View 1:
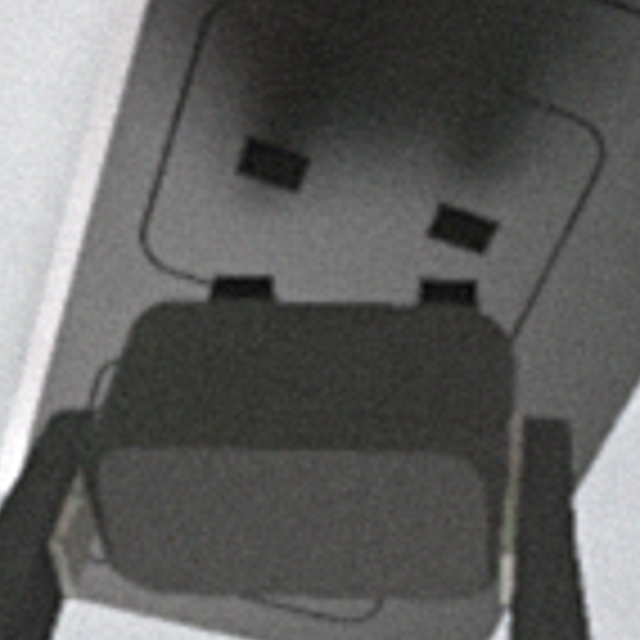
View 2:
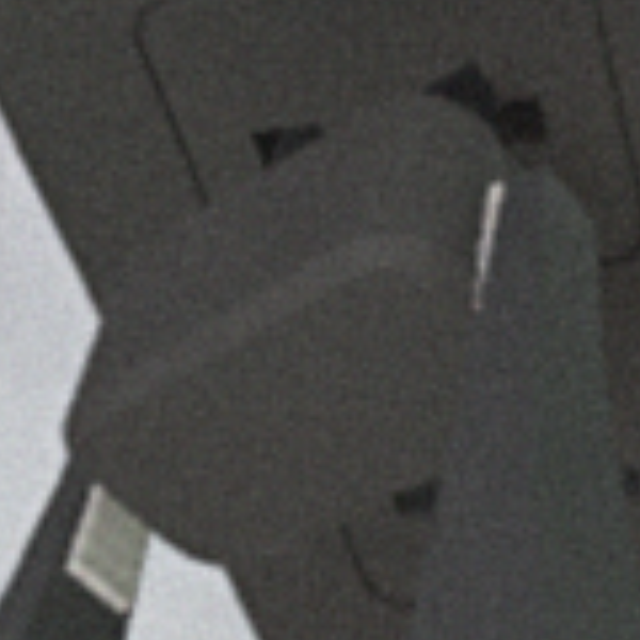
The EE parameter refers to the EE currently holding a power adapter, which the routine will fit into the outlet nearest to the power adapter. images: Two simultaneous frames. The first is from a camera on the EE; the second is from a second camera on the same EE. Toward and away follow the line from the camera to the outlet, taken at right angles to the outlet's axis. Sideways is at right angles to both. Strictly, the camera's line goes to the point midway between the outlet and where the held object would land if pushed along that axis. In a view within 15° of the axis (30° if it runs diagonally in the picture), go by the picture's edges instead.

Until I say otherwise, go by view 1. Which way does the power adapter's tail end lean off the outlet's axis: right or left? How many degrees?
4° left
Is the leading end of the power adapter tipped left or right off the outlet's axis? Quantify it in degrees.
4° right
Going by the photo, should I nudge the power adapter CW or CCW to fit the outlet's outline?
Nudge it 23° CW.
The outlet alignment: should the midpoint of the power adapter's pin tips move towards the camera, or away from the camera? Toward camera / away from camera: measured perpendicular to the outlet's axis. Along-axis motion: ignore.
Towards
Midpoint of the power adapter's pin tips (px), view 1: (348, 289)
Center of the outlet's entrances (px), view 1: (369, 198)
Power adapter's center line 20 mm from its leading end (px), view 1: (323, 402)
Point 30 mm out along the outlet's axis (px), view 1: (357, 364)
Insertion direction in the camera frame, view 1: [-0.05, -0.69, 0.73]
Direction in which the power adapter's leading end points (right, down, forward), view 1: [0.02, -0.67, 0.75]
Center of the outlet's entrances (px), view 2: (399, 136)
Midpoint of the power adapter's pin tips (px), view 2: (363, 147)
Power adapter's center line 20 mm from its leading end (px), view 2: (333, 280)
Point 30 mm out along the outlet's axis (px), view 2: (335, 333)
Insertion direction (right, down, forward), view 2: [0.09, -0.68, 0.73]
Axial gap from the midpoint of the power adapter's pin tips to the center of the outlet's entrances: 10.1 mm
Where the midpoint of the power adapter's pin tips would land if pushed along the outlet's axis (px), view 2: (384, 87)
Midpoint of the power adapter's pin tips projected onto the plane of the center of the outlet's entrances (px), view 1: (353, 237)
